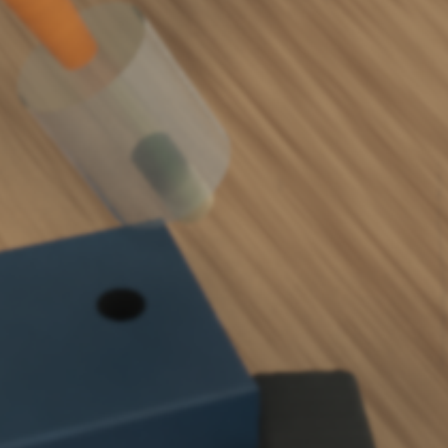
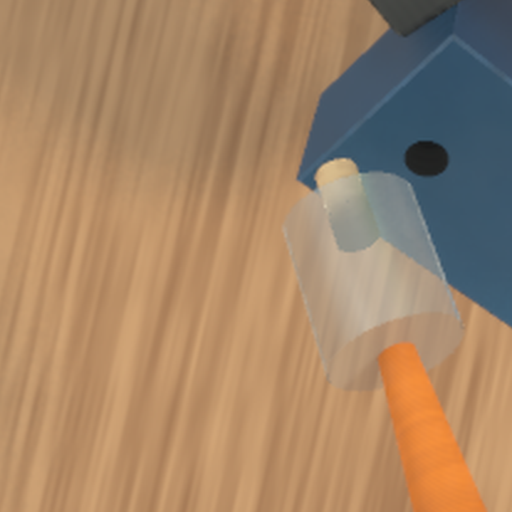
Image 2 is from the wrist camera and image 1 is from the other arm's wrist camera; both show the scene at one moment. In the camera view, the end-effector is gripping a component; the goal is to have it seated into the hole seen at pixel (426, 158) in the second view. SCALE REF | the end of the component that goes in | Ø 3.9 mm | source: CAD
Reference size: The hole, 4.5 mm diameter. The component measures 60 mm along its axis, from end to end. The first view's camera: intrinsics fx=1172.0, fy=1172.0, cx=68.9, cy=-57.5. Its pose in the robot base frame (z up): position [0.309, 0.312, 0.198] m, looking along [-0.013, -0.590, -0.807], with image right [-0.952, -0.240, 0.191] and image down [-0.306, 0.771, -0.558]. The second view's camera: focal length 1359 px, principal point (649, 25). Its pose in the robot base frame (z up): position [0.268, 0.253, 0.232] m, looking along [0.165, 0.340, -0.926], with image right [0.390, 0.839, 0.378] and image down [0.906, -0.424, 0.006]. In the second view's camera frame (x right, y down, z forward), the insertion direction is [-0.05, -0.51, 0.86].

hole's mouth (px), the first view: (121, 304)
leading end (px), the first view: (194, 206)
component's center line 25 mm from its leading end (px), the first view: (46, 11)
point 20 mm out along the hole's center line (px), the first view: (112, 108)
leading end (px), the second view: (335, 171)
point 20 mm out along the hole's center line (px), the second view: (405, 294)
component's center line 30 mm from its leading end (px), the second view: (431, 460)
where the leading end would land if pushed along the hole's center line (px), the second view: (345, 131)
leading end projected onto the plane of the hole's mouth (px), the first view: (194, 265)
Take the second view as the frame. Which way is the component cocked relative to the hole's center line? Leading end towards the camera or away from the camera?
towards
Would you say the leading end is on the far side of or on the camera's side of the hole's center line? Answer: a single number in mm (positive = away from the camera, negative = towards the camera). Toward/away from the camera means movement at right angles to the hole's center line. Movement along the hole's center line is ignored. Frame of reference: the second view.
-1.6
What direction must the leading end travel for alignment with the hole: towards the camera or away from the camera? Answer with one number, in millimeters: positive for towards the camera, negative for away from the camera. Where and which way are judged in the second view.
-1.6
